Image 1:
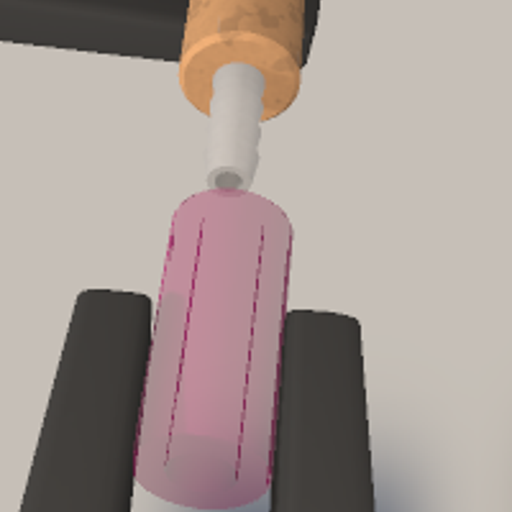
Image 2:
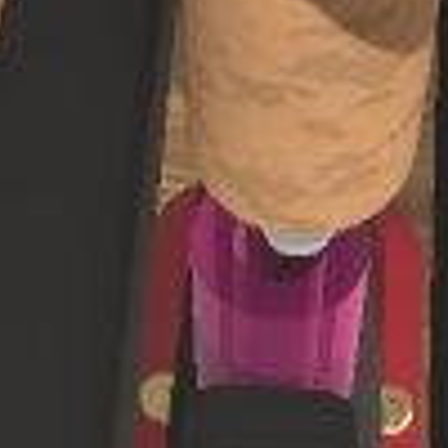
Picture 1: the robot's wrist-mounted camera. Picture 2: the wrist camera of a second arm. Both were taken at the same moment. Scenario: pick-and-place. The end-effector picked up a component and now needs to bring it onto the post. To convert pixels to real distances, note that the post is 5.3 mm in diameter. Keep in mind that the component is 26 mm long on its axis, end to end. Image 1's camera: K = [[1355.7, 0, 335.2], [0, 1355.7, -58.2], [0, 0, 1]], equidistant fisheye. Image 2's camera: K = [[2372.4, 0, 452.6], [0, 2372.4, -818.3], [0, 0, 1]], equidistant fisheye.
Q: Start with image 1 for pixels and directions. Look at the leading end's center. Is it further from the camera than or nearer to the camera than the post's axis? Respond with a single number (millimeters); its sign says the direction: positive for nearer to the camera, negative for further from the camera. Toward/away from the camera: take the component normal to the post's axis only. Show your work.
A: Image 1: leading end at (232,228), post at (228,182)
Image 2: leading end at (280,239), post at (297,223)
Let g be the gap along the axis, d the offset away from image 1's camera, and s the offset to the right in image 1
s ≈ 0.7 mm
In image 1 it looks 4.2 mm out along the axis: 0.71 g + 0.7 d = 4.2
In image 2 it looks -1.0 mm across the axis (right is positive): -1.0 d = -1.0
Solving: g = 4.9 mm, d = 1.0 mm
=> -1.0

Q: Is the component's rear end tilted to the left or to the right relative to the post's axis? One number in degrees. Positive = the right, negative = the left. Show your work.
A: Leading end at (232,228)
20 mm back along its center line: (209,407)
If it were straight, that would be at (216,407)
The difference has a component of 6.9 px to the left
At about 12.43 px/mm, that's 6.9 / 12.43 = 0.6 mm
Its rear end leans asin(0.6 / 20) = 2° that way, so its leading end points to the right
=> -2

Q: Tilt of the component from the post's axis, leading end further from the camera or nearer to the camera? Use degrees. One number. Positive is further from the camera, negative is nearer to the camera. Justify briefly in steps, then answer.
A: If it were straight, the component would be seen about 47° from end-on
It's seen about 47° from end-on
Its rear end leans 47 - 47 = 0°
=> 0
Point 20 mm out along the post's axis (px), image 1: (212,351)
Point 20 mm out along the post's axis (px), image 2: (292,325)
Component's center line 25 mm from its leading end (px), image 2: (275,366)
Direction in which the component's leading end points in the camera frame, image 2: [0.08, -0.73, -0.68]
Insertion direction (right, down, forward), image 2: [0.07, -0.71, -0.70]
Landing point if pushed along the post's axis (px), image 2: (281,211)
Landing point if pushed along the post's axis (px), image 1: (236,190)

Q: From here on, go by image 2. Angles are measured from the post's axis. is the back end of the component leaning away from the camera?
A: no

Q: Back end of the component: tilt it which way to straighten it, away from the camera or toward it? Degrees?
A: Away from the camera, 2°
